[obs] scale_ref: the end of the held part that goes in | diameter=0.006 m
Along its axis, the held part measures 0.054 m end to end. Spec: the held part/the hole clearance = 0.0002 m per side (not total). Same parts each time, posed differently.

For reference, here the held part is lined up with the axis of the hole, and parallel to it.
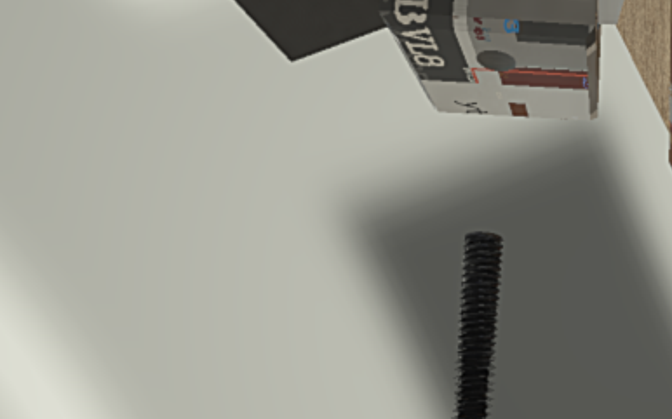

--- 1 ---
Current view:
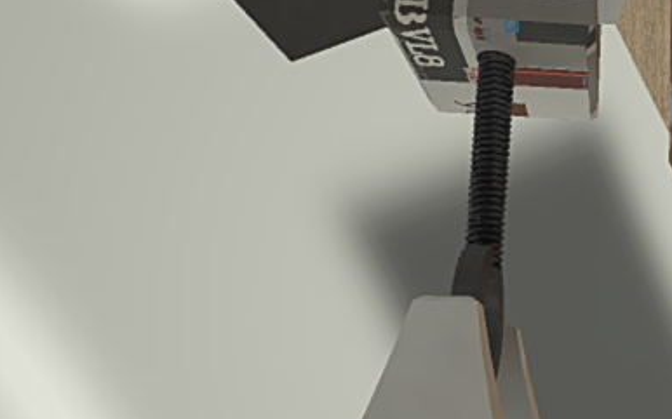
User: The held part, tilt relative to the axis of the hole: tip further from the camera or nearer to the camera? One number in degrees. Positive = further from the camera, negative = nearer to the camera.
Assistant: 0
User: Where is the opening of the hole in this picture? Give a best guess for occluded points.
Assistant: (496, 61)
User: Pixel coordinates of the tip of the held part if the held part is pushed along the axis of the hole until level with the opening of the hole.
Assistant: (497, 61)

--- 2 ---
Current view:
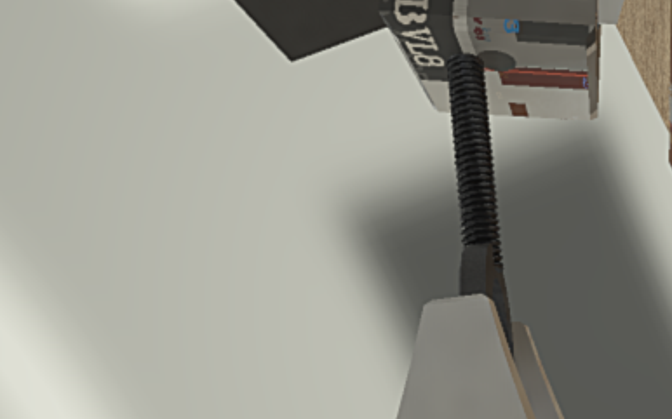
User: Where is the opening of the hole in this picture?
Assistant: (496, 61)
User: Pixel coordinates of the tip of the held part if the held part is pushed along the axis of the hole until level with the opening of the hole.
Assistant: (465, 59)

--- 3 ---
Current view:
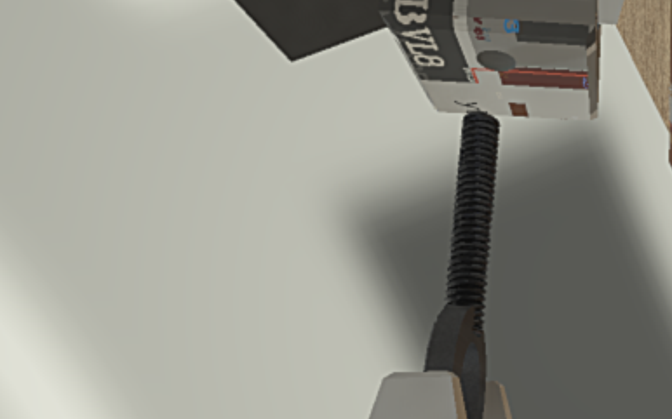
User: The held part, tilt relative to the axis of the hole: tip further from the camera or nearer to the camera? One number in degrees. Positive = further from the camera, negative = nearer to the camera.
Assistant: 6
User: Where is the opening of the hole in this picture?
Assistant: (496, 61)
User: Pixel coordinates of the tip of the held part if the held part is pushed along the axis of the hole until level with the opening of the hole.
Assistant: (485, 61)
